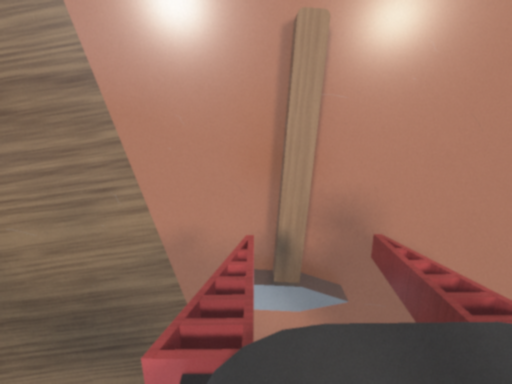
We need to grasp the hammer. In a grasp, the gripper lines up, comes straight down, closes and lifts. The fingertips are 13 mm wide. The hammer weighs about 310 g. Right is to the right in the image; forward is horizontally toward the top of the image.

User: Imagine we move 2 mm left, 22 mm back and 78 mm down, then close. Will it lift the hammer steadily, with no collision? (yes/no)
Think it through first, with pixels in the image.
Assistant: Open fingertips: (251, 225) and (327, 225)
Their height above the table: 7 mm
Way in: clear.
The fingers overlap it by 10 mm from their tips.
Width at the pads: 20 mm
Once gripped, the pads press on it head-on.
Weight: about 310 g
Center of mass: (282, 275), 42 mm horizontally from the middle of where it's gripped
The pads can hold that.
Answer: yes

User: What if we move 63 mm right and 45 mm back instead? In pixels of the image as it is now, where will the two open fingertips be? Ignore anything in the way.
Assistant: (367, 319) and (476, 318)

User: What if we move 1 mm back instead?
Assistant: (253, 248) and (371, 247)

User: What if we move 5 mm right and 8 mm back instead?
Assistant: (263, 260) and (380, 259)

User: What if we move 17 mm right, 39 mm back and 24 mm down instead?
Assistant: (282, 284) and (377, 284)
